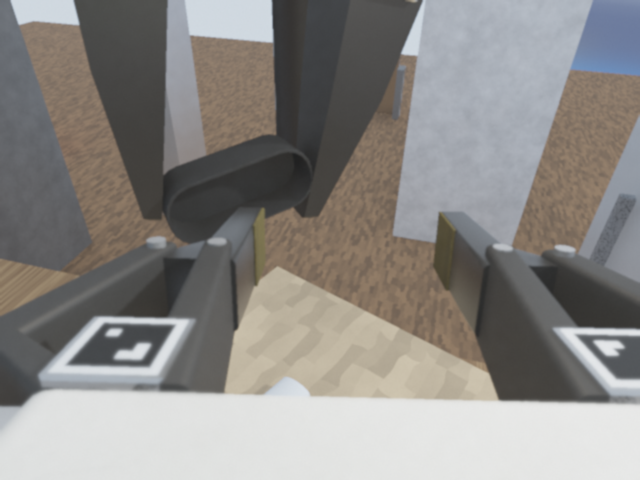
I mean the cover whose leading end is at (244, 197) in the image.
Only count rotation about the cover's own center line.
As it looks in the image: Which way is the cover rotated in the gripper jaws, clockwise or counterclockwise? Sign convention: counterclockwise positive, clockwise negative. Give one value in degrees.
22
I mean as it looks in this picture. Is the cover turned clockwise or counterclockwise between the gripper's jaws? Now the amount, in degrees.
22° counterclockwise
